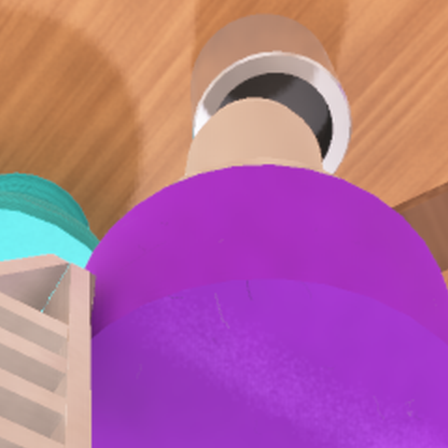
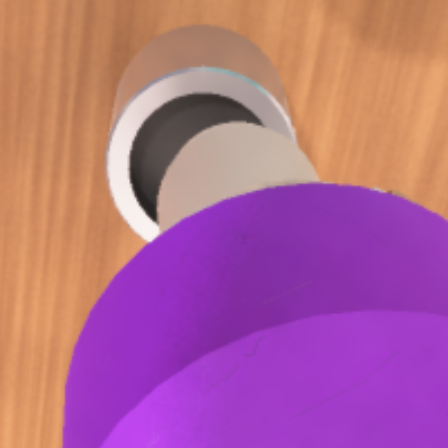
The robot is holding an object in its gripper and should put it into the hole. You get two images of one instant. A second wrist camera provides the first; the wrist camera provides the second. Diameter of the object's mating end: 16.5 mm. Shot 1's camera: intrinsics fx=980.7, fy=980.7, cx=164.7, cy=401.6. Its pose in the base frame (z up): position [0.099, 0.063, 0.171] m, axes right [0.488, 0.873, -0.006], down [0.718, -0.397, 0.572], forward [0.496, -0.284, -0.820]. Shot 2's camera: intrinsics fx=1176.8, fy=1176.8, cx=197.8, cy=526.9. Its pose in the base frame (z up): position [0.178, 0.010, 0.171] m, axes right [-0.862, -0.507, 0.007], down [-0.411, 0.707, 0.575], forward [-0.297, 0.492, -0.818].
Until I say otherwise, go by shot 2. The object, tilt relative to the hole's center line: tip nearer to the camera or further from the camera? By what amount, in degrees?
further, 1 deg

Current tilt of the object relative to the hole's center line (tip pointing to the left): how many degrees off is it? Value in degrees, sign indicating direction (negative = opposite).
+4

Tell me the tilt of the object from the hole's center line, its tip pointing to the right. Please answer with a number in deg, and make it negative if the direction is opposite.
-4

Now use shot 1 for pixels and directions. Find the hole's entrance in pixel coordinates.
(272, 133)

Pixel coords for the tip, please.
(253, 153)

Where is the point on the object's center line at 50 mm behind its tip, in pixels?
(256, 321)

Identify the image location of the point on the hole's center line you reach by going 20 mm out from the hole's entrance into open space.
(284, 184)

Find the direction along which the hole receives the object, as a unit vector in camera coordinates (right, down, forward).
[0.01, -0.57, 0.82]

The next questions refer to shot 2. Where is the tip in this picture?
(234, 190)

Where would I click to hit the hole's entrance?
(202, 169)

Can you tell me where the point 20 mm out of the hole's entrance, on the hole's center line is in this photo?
(204, 226)

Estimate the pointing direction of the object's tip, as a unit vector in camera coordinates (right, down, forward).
[-0.07, -0.56, 0.83]

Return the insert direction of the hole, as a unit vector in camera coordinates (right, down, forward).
[-0.01, -0.57, 0.82]

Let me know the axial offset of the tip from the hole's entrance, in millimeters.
10.9 mm

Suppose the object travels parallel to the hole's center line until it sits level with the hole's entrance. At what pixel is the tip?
(231, 161)

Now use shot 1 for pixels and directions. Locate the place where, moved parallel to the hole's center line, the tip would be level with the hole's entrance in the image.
(248, 127)

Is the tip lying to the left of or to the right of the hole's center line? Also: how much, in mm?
left, 3.3 mm
